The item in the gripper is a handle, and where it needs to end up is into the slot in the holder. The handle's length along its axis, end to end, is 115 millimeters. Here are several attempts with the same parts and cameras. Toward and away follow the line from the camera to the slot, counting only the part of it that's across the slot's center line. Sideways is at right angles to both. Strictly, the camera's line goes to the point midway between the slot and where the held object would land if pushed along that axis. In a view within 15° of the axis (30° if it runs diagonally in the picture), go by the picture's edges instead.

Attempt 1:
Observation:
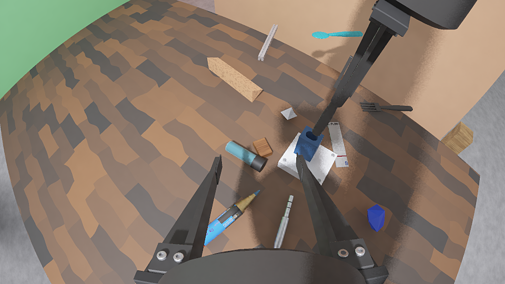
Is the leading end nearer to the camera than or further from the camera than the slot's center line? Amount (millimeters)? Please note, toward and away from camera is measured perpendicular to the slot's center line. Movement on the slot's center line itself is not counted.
0 mm
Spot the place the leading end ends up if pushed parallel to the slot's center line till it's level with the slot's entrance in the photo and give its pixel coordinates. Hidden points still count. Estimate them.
[313, 137]

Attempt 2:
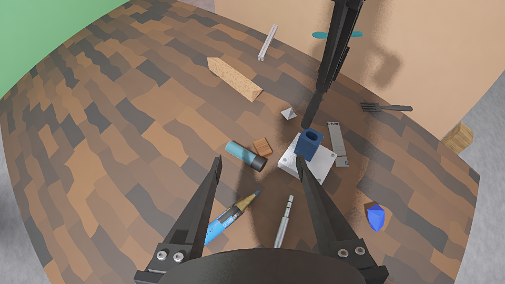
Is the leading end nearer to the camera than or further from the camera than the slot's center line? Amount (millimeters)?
2 mm further
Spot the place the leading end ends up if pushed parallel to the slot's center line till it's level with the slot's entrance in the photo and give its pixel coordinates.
[302, 130]
